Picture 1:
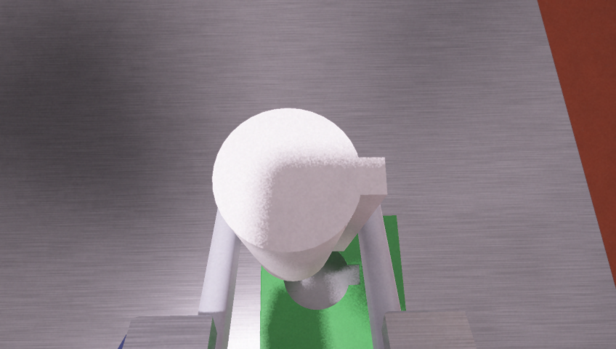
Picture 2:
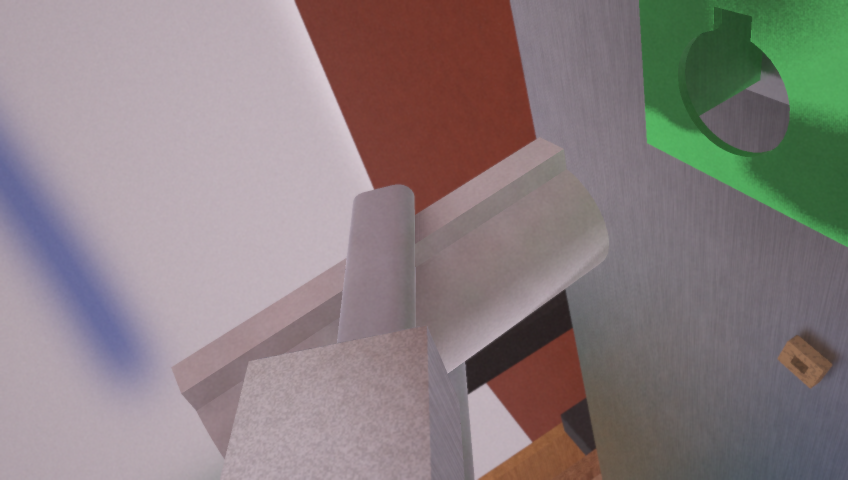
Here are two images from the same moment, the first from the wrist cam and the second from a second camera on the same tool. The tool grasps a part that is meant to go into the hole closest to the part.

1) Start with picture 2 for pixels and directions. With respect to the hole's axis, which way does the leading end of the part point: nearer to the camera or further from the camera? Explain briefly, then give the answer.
If it were straight, the part would be seen about 67° from end-on
It's seen about 62° from end-on
Its tail end leans 67 - 62 = 5° nearer to the camera, so its leading end points further from the camera
So: Further

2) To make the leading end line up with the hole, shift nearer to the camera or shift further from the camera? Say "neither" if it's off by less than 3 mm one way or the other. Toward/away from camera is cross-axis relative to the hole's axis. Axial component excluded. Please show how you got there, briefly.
Leading end at (562, 211), hole at (729, 96)
Gap along the axis ≈ 44.0 mm
Pushed straight in, it lands at (710, 123)
Its miss has a component of 30.0 px further from the camera
Scale that way ≈ 3.0 px/mm
Offset = 30.0 / 3.0 = 10.0 mm
So: Nearer

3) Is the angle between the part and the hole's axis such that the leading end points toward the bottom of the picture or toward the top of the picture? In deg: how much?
Up, 3°

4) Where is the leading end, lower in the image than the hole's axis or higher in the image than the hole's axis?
Lower

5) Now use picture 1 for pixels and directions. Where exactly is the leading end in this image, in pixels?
(292, 241)

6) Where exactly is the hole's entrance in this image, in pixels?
(316, 275)

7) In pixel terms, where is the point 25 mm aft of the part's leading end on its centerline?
(292, 230)

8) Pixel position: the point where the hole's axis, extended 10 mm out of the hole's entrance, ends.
(317, 271)

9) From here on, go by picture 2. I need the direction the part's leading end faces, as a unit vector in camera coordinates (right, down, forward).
[0.81, -0.52, 0.27]

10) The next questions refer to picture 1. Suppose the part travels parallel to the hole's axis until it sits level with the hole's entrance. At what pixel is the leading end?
(296, 264)

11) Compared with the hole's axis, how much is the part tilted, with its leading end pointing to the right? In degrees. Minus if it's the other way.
-1

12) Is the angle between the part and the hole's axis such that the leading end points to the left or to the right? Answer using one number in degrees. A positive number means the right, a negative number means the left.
-1

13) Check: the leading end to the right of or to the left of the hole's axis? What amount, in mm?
Left, 9.5 mm

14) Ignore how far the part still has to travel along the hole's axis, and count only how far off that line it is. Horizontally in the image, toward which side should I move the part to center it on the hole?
The right.
